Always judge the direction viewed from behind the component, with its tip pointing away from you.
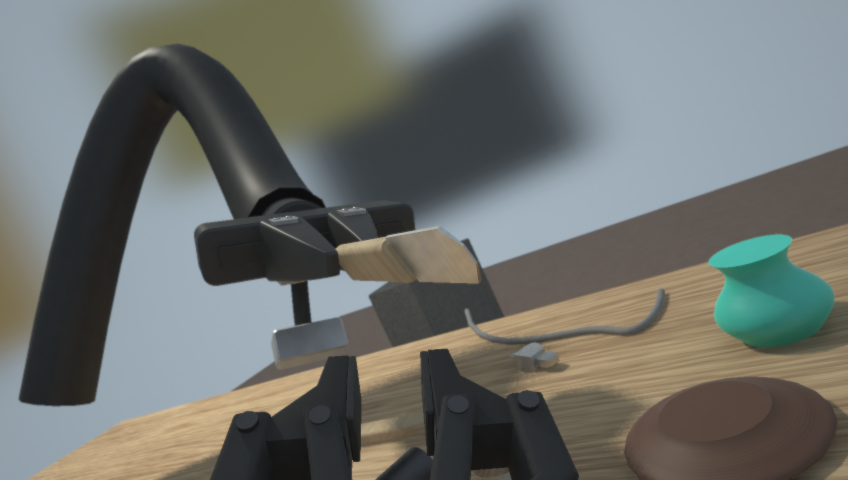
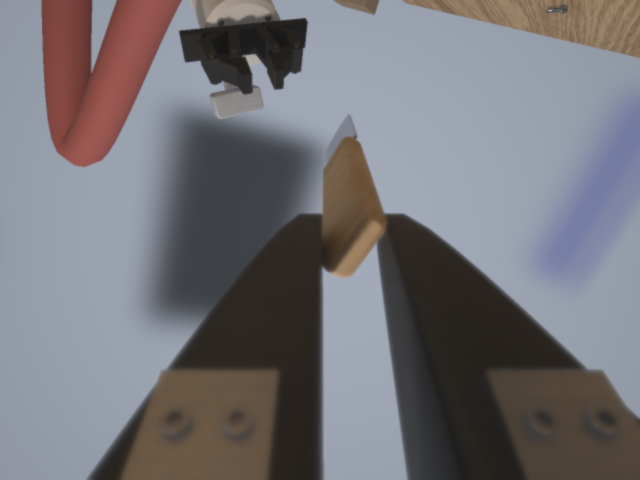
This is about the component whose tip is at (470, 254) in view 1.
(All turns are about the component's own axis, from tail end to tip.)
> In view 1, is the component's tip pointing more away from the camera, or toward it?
toward

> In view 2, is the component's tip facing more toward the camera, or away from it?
away

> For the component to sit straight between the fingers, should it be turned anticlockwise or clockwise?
anticlockwise
